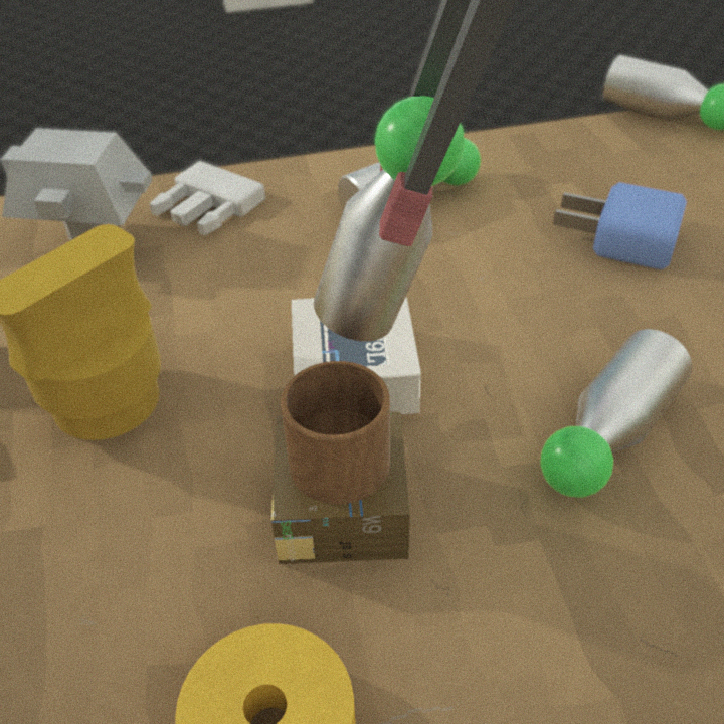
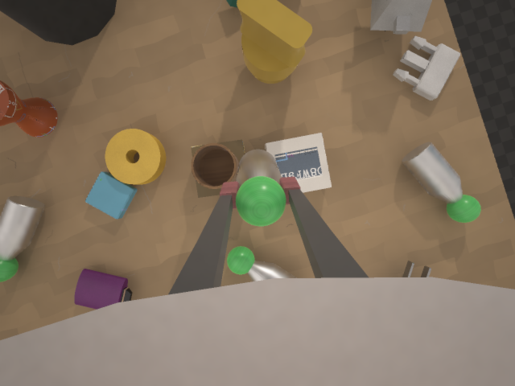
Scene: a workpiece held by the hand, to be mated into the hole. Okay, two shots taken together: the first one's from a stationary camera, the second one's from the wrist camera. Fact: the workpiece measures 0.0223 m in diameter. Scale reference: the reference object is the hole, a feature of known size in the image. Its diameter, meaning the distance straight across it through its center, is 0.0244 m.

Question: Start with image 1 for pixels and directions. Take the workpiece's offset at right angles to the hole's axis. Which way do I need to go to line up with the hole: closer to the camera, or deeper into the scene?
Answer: Closer to the camera.

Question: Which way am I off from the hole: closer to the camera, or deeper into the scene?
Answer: Deeper into the scene.

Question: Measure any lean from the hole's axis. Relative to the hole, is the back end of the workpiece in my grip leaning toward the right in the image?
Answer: Yes

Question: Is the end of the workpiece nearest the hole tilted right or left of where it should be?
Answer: left
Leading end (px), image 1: [353, 313]
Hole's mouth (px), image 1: [335, 397]
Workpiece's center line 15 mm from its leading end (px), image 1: [369, 270]
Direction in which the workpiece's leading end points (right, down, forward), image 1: [-0.29, 0.69, 0.67]
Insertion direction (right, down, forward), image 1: [0.03, 0.71, 0.70]
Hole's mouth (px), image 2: [213, 165]
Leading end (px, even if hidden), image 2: [257, 168]
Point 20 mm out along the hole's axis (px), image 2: [207, 163]
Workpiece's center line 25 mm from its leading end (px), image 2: [258, 180]
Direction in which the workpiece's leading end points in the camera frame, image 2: [-0.02, -0.33, 0.94]
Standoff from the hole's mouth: 5.2 mm
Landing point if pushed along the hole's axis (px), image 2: [257, 168]
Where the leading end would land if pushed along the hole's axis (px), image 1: [353, 327]

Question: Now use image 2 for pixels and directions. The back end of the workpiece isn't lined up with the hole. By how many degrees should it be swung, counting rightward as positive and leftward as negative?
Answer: -1.9°
